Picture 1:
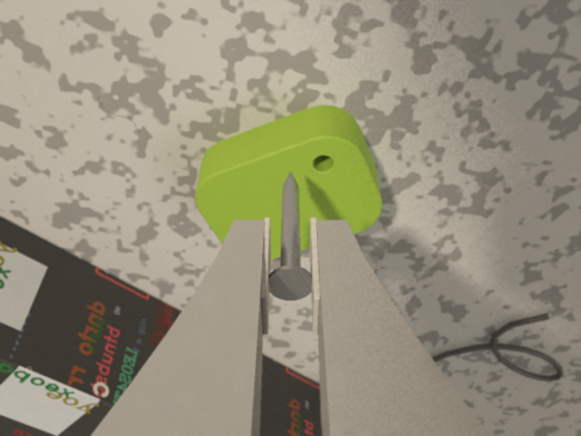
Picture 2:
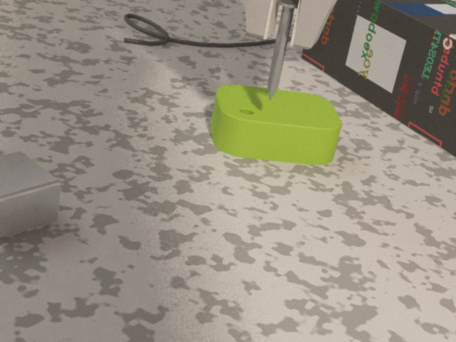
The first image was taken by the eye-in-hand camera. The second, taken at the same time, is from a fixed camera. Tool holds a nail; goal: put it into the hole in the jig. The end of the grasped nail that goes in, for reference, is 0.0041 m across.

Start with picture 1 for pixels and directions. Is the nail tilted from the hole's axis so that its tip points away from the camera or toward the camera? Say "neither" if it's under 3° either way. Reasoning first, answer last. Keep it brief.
If it were straight, the nail would be seen about 37° from end-on
It's seen about 37° from end-on
Its back end leans 37 - 37 = 0°
So: neither
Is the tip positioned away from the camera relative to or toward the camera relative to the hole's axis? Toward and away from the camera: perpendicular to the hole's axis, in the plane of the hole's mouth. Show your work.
Picture 1: tip at (290, 172), hole at (323, 164)
Picture 2: tip at (269, 99), hole at (246, 111)
Let g be the gap along the axis, d the offset away from picture 1's camera, and s the offset to the right in picture 1
s ≈ -8.1 mm
In picture 1 it looks 1.4 mm out along the axis: 0.59 g + 0.8 d + 0.04 s = 1.4
In picture 2 it looks 5.4 mm out along the axis: 0.92 g + 0.38 d + 0.07 s = 5.4
Solving: g = 8.0 mm, d = -3.8 mm
So: toward
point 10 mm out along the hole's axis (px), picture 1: (324, 189)
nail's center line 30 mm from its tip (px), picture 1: (290, 263)
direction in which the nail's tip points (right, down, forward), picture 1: [0.00, -0.66, 0.75]
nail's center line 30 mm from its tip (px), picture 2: (286, 18)
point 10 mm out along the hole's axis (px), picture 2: (251, 85)
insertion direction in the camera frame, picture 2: [-0.16, 0.88, 0.45]
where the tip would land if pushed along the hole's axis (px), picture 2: (265, 120)
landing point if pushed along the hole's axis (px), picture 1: (290, 153)
